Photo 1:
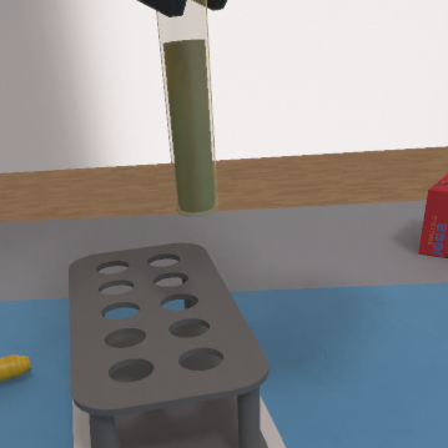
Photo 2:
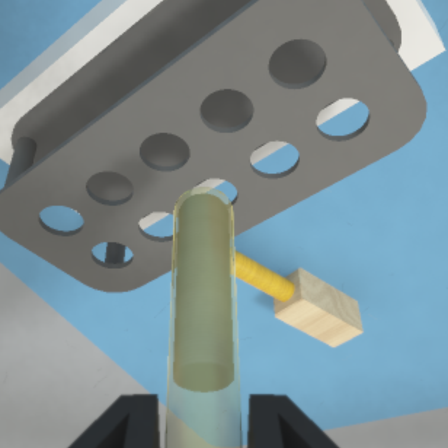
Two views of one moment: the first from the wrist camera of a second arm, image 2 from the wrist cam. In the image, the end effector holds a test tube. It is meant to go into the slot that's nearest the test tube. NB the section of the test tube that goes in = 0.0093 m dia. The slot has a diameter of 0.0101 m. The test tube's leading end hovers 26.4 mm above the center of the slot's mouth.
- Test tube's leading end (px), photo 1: (197, 211)
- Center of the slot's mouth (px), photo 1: (189, 327)
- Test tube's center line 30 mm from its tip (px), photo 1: (184, 44)
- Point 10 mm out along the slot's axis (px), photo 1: (185, 288)
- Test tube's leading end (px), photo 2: (203, 205)
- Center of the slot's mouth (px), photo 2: (226, 111)
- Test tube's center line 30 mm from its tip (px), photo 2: (203, 374)
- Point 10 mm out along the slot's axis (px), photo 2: (228, 147)
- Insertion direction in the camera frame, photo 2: [0.00, -0.78, 0.62]
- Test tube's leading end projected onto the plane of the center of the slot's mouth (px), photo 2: (203, 102)
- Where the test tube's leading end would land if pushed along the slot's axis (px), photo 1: (205, 321)
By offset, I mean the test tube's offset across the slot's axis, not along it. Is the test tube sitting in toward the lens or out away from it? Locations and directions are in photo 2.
in
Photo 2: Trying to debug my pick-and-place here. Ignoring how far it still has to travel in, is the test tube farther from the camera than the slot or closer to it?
Closer
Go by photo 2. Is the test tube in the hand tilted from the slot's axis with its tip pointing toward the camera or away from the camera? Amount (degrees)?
0 deg
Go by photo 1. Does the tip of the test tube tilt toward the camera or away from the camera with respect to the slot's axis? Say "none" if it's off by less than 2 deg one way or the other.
none
